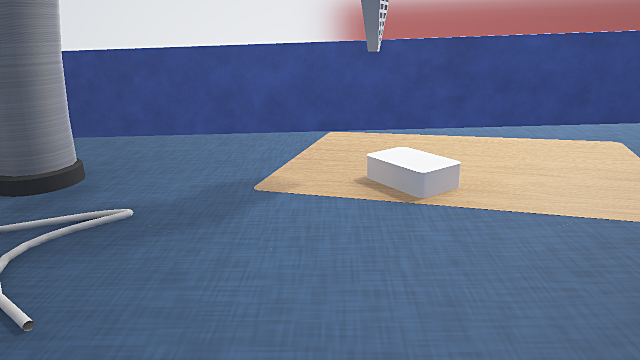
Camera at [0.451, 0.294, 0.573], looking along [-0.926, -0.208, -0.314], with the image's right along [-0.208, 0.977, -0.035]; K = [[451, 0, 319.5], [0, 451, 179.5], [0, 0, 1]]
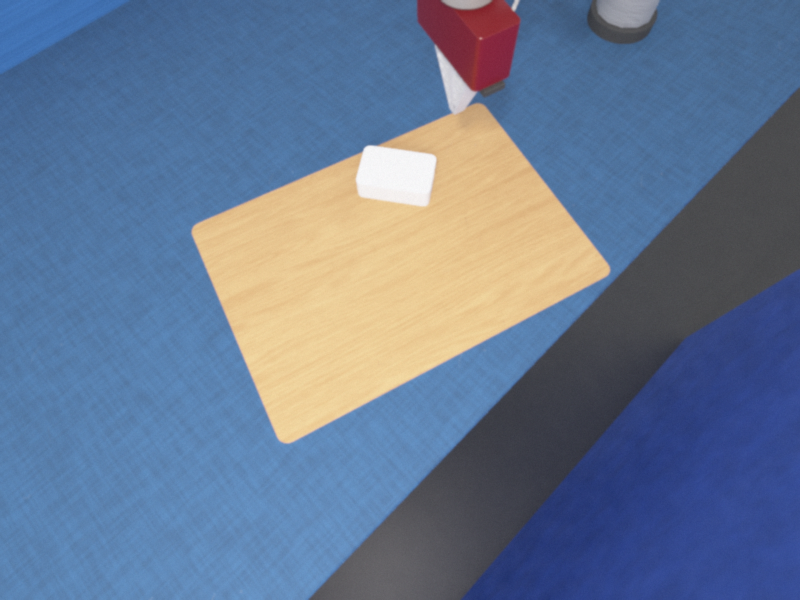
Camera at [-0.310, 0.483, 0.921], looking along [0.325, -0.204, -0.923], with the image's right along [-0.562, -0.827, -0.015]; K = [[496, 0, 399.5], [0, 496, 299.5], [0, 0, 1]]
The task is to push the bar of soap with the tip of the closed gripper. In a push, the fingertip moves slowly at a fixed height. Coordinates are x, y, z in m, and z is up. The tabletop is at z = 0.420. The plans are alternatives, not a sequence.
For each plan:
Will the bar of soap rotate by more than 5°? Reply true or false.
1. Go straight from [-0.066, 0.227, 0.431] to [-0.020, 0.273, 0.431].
false
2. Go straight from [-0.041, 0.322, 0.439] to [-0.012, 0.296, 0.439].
false
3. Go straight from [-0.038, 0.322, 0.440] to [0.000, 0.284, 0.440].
false
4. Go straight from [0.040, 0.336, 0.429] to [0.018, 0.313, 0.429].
false
